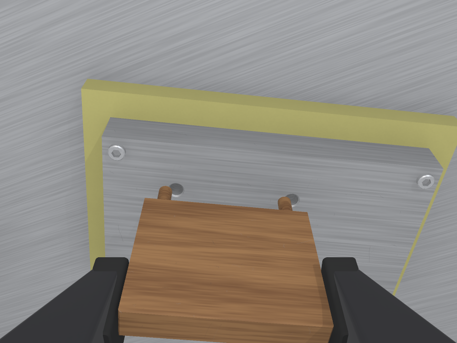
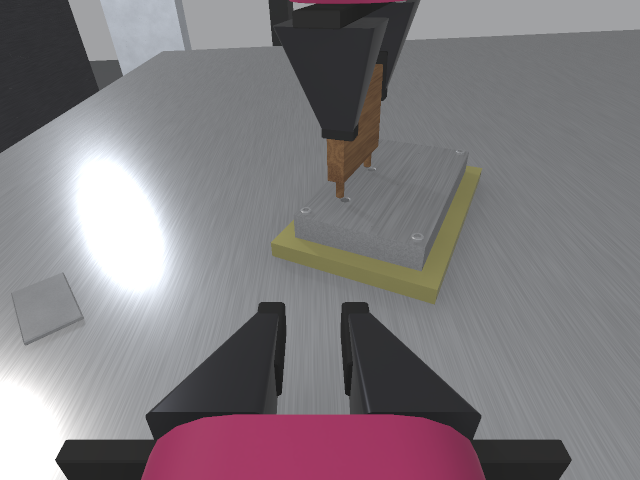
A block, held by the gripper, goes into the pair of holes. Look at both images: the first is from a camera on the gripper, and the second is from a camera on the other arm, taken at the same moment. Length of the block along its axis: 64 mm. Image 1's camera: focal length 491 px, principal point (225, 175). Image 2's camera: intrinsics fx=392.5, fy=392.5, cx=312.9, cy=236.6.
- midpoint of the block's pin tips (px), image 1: (225, 195)
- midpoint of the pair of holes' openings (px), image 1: (234, 195)
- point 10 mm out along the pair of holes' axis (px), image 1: (234, 210)
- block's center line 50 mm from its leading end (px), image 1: (225, 292)
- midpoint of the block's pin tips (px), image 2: (354, 180)
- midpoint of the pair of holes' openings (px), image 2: (359, 183)
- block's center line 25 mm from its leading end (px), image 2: (355, 143)
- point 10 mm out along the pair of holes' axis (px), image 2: (359, 169)
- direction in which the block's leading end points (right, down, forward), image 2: [0.04, 0.81, 0.58]
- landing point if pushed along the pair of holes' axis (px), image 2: (354, 185)
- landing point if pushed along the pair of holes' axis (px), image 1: (225, 190)
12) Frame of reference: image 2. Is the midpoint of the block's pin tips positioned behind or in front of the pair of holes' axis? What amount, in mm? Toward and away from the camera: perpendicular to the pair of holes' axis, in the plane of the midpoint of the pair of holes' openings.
in front, 2.7 mm
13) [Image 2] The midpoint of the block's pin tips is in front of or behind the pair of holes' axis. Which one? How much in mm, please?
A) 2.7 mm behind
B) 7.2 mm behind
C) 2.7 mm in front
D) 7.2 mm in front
C
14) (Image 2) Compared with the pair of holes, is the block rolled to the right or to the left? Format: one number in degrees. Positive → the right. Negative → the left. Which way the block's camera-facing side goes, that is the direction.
0
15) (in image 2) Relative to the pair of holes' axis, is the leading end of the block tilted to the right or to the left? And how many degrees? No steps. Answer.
0°
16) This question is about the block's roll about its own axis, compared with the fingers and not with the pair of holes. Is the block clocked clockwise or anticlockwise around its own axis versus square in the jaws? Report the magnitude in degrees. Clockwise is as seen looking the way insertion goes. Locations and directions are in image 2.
clockwise, 6°
